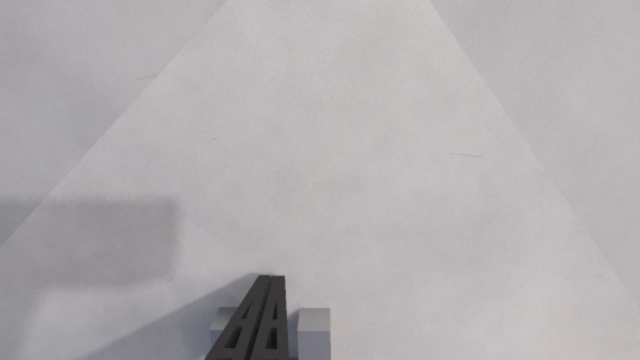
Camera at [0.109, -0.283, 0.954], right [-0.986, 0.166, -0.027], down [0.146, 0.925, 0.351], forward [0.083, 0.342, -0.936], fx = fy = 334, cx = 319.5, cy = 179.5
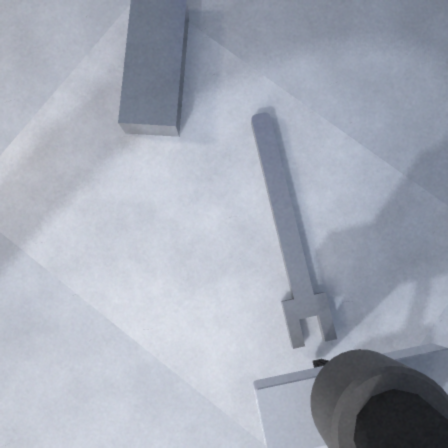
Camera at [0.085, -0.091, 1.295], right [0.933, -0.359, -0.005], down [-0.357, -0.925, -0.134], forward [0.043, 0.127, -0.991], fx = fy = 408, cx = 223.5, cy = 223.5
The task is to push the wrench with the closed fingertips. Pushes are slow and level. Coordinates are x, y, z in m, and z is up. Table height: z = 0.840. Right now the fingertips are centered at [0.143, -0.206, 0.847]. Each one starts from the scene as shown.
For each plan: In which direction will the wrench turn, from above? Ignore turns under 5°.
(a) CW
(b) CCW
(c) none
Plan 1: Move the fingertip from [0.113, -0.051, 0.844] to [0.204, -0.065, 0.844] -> a
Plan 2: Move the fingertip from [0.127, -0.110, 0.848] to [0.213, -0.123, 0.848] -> b
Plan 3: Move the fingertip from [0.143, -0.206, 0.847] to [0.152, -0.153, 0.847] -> c
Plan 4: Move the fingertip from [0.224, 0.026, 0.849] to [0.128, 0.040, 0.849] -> b
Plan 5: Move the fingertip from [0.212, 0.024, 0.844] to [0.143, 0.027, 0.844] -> b
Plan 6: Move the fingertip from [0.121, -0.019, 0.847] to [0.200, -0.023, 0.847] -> a
